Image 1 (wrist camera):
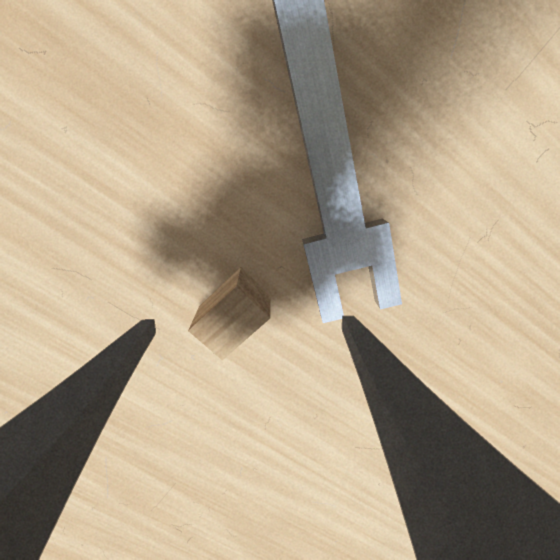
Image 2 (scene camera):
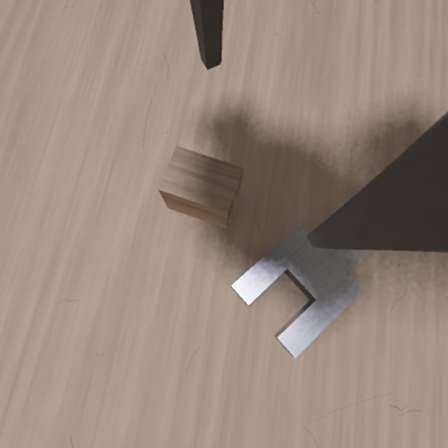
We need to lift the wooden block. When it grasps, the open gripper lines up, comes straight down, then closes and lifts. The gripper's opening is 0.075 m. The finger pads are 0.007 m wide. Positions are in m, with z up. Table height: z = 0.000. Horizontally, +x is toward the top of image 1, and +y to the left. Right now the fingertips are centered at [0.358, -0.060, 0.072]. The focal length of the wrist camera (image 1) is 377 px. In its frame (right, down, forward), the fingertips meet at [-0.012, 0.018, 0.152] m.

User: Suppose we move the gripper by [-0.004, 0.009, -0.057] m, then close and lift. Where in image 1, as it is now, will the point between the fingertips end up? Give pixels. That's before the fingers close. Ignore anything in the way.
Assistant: [239, 283]

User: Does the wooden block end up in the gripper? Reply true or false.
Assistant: false
